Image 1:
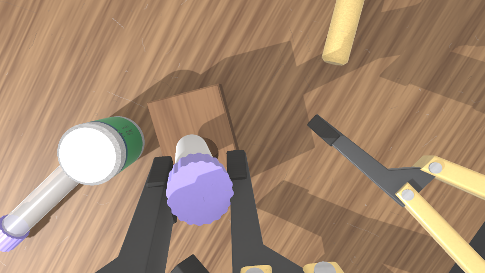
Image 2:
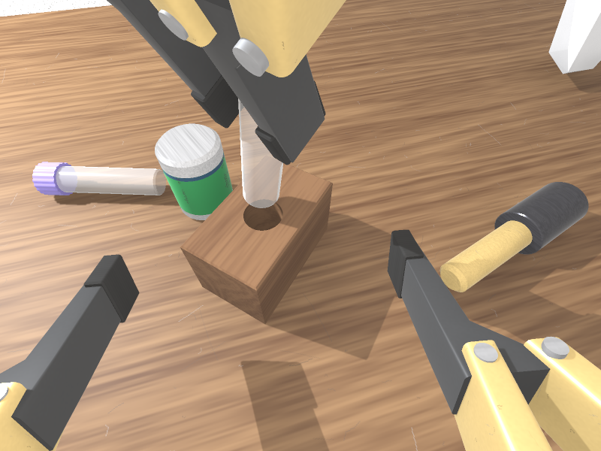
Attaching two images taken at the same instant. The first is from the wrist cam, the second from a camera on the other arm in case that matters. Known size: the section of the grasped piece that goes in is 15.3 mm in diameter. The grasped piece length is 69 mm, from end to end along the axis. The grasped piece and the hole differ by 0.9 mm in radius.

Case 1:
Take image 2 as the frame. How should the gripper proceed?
Swing the grasped piece's back end 6° left and 8° to the far side, pivoting on its tip. Shift the grasped piece 5.6 mm to the near side. Then push it straight in.
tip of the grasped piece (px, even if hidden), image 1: (191, 149)
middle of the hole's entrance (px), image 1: (202, 153)
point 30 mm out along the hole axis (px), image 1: (194, 167)
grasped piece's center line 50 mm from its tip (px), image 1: (197, 176)
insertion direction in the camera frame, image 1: [-0.02, -0.15, 0.99]
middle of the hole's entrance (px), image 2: (263, 214)
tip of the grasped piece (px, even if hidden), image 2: (261, 193)
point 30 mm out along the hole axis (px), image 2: (255, 163)
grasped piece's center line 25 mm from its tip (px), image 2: (262, 154)
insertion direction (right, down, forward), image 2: [0.00, 0.58, 0.81]
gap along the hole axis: 7.1 mm
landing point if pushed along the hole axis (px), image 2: (262, 204)
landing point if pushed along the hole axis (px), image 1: (193, 146)
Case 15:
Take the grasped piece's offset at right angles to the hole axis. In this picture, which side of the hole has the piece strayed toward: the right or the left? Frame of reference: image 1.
It has strayed toward the left.
